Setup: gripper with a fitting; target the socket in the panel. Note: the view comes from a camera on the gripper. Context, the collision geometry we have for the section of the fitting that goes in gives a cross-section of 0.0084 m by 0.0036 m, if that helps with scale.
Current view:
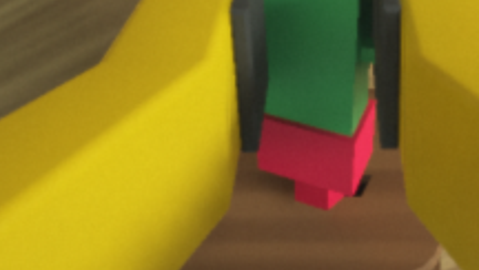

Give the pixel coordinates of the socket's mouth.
(342, 185)
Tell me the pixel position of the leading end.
(315, 197)
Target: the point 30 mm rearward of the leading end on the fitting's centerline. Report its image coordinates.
(318, 36)
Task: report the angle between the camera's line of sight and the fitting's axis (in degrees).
43 deg
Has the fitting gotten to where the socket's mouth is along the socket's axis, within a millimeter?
Yes
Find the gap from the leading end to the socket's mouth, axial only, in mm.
0.4 mm
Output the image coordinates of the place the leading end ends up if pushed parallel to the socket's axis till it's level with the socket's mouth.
(315, 199)
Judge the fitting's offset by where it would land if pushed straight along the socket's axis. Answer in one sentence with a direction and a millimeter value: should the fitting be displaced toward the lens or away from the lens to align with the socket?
It should be displaced 2.9 mm away from the lens.
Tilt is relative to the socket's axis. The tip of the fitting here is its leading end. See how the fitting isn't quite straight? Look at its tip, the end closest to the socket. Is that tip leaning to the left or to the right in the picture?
Left
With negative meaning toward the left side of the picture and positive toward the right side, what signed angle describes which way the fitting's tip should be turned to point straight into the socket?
+2°
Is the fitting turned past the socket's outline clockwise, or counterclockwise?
clockwise
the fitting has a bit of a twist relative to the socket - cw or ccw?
cw
